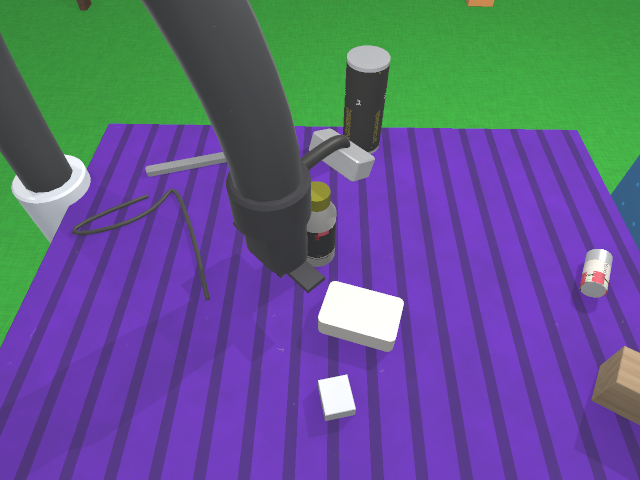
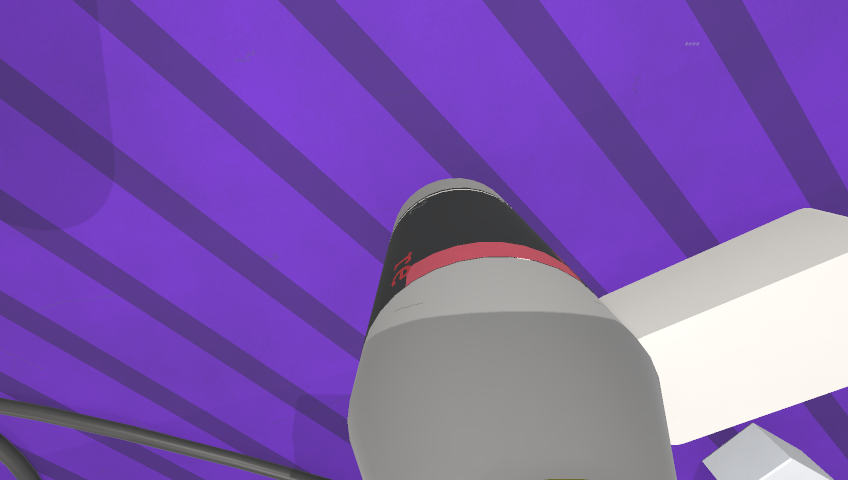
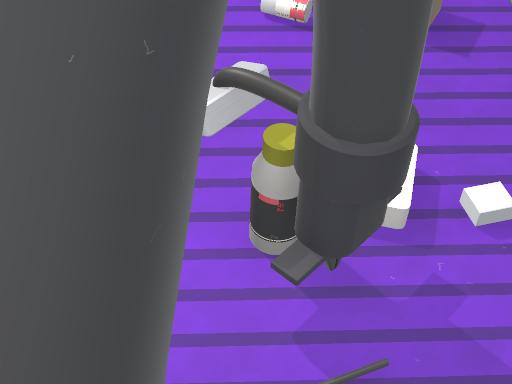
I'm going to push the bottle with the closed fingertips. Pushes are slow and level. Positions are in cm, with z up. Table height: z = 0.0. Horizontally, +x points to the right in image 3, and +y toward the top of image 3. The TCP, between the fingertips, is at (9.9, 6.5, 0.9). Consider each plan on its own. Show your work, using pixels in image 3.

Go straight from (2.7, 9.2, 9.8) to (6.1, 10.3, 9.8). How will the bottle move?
Center of mass: (278, 194)
Path: (236, 152) to (287, 142)
The push is 9.8 cm up, and the edge of the base is 2.1 cm past the center of mass.
Tipping takes table friction over about 0.2, and most tables have more.
Answer: It starts to tip over.

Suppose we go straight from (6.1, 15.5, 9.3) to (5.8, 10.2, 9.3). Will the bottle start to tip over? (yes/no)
Center of mass: (278, 194)
Path: (284, 100) to (282, 148)
The push is 9.3 cm up, and the edge of the base is 2.1 cm past the center of mass.
Tipping takes table friction over about 0.2, and most tables have more.
Answer: yes

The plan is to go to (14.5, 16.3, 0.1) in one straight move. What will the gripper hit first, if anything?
Path of the gripper's tip: (332, 266) to (377, 182)
Height above the table: 0.9 cm to 0.1 cm
After 4.9 cm, a finger hits the bar of soap at (362, 201).
Answer: The bar of soap

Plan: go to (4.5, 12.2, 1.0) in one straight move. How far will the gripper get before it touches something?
Path of the gripper's tip: (332, 266) to (258, 208)
Height above the table: 0.9 cm to 1.0 cm
After 1.3 cm, the body of the gripper hits the bottle at (299, 197).
Answer: About 1.3 cm

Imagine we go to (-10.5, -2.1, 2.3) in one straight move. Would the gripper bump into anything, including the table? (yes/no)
Path of the gripper's tip: (332, 266) to (26, 354)
Height above the table: 0.9 cm to 2.3 cm
After 5.1 cm, the body of the gripper hits the bottle at (296, 197).
Answer: yes
